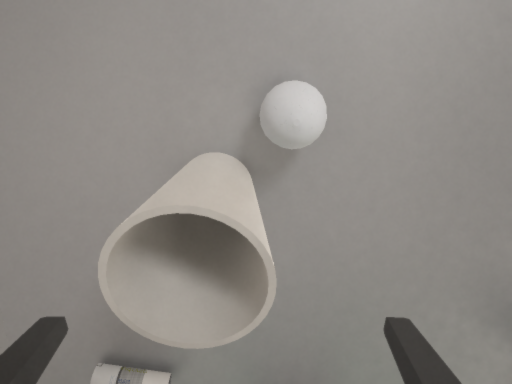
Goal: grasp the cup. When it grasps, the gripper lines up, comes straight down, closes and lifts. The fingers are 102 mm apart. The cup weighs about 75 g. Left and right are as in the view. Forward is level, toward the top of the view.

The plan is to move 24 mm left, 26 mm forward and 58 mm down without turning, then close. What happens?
It slips out as the fingers close.
